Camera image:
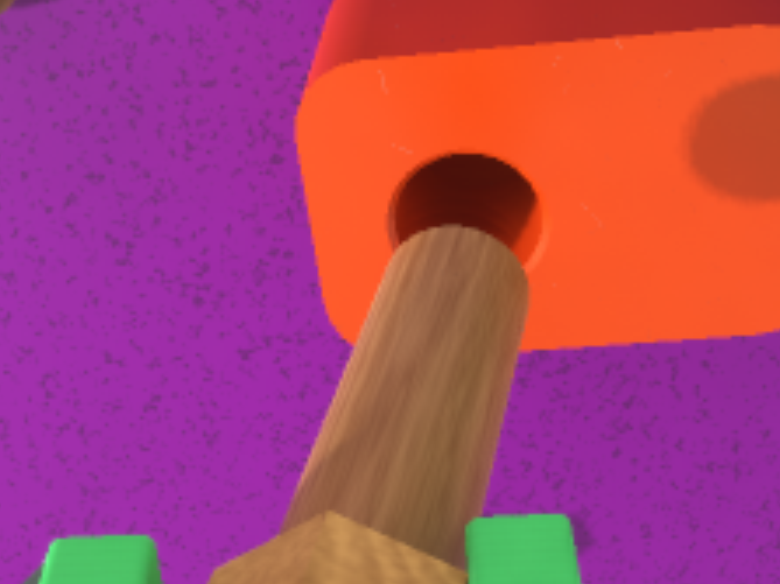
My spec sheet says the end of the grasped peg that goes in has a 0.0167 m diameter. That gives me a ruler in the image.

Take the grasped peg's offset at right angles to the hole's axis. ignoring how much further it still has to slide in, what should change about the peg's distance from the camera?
make it farther
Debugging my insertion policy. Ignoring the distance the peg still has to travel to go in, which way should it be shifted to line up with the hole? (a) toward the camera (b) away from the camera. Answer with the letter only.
b
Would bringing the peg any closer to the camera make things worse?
Yes
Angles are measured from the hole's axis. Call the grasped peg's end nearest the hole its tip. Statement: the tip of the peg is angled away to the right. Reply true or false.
true
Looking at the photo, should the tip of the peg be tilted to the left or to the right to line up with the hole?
To the left.
